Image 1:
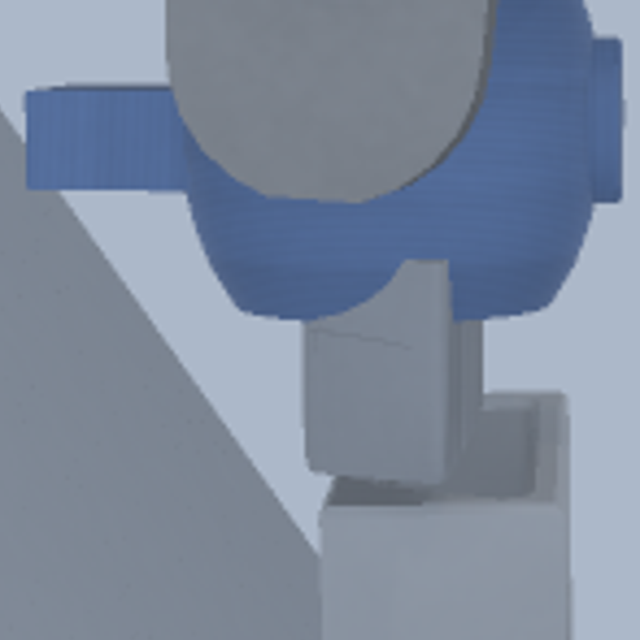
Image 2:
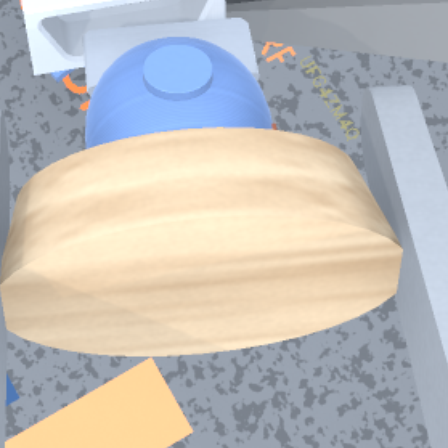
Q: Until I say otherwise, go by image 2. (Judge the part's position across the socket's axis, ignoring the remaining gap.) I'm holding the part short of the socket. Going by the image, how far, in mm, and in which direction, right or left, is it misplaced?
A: 4.0 mm, right

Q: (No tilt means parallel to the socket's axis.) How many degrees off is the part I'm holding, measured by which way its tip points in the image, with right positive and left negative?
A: 4°

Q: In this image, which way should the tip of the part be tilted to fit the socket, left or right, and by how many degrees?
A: Left, 4 degrees

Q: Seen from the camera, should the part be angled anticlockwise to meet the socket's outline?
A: Yes

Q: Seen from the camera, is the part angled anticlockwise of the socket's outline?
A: No

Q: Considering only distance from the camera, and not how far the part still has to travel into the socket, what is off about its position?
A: It is too far from the camera
